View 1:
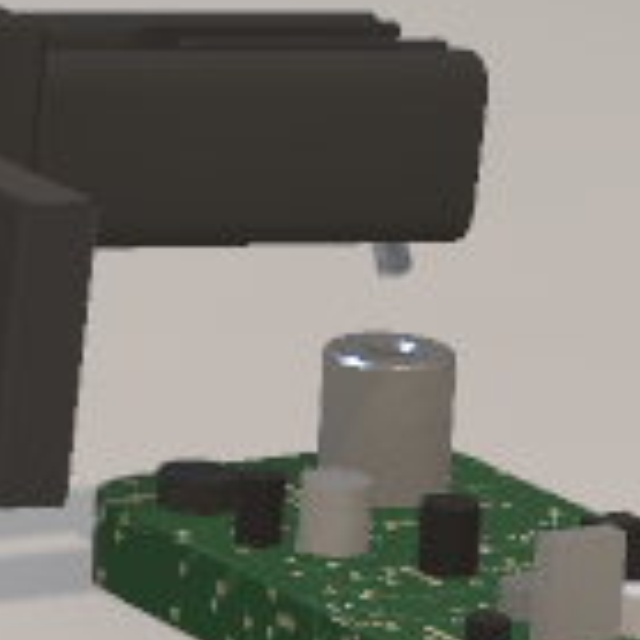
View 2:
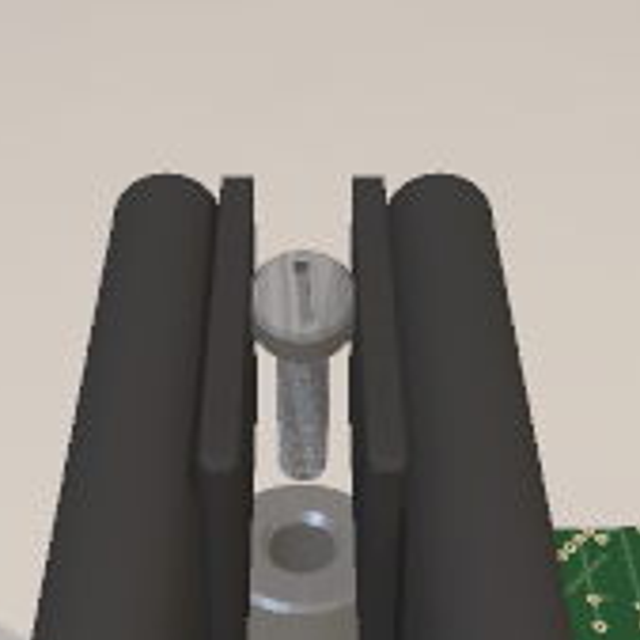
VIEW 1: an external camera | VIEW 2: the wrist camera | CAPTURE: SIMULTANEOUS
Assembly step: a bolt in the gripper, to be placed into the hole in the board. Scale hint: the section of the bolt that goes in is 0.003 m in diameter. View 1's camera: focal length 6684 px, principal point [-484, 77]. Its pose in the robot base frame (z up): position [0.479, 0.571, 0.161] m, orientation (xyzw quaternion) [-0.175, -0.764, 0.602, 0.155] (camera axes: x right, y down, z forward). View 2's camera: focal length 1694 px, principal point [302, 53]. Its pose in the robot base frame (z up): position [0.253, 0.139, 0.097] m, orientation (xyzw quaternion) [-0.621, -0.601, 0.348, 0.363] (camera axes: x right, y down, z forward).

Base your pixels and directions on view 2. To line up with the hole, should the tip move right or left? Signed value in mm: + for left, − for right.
0.0
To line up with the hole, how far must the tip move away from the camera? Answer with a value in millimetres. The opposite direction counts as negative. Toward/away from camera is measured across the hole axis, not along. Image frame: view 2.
0.0
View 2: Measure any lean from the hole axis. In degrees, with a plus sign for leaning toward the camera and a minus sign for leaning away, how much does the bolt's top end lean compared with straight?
+18.4°
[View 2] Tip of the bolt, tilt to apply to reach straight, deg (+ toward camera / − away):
18.4°
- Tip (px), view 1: [395, 269]
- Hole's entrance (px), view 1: [390, 348]
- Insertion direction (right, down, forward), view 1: [-0.03, 0.97, 0.23]
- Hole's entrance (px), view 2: [302, 541]
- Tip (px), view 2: [302, 460]
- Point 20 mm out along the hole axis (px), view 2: [303, 279]
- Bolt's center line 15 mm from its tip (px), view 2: [303, 321]
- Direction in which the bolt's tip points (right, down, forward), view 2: [0.00, 0.67, 0.74]
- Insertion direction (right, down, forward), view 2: [0.00, 0.87, 0.49]
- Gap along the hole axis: 6.6 mm
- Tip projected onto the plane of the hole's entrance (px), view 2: [302, 541]
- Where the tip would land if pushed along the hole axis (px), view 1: [390, 348]
